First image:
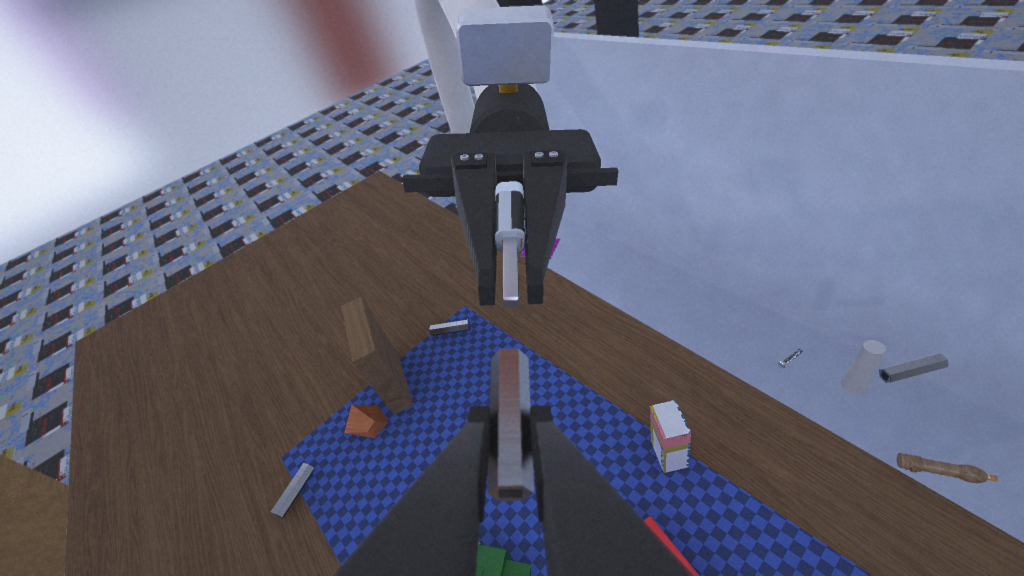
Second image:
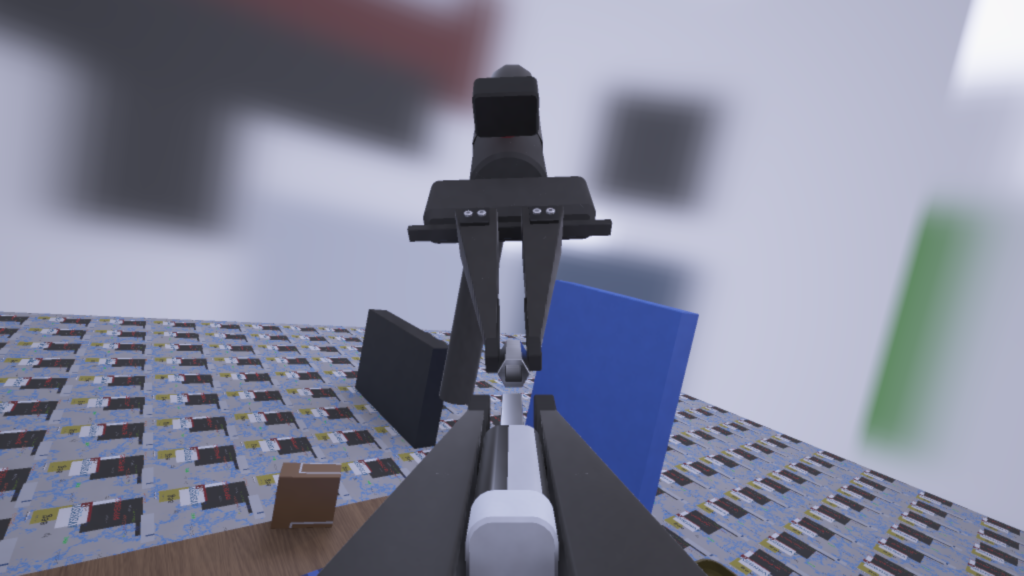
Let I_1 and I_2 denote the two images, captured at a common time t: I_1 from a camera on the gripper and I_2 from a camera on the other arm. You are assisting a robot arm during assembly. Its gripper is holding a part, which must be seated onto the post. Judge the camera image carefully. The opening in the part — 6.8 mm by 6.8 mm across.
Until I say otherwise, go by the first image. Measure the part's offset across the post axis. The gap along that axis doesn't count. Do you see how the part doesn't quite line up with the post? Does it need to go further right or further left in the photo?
It needs to go further right.

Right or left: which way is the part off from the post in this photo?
It's off to the left.

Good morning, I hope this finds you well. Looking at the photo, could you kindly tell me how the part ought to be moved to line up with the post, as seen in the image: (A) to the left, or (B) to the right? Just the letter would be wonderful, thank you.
B

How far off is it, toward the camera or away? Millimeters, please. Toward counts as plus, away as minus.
+2.5 mm

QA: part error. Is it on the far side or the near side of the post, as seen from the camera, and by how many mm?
Near side, 2.5 mm
